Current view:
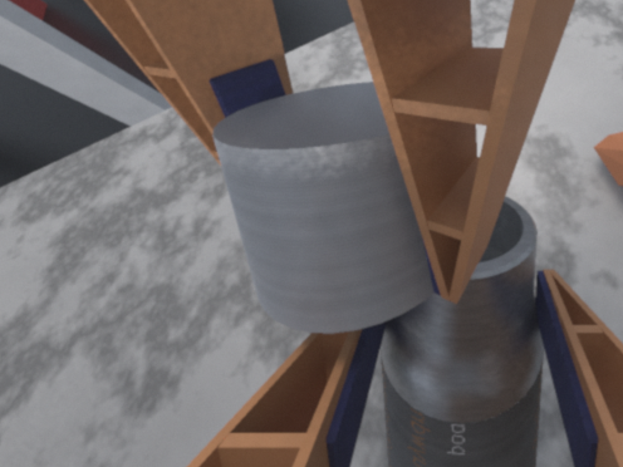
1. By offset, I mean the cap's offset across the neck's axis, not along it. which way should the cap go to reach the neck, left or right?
right
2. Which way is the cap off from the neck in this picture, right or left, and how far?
Left, 20.7 mm
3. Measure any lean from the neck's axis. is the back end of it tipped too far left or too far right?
left
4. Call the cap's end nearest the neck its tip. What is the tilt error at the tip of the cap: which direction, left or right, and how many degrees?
Right, 4°
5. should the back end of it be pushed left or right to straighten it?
right
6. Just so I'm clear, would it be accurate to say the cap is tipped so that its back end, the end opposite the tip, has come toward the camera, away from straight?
Yes
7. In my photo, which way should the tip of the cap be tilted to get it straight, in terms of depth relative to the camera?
Toward the camera
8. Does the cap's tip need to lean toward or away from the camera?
It needs to lean toward the camera.
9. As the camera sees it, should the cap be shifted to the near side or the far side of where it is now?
the far side
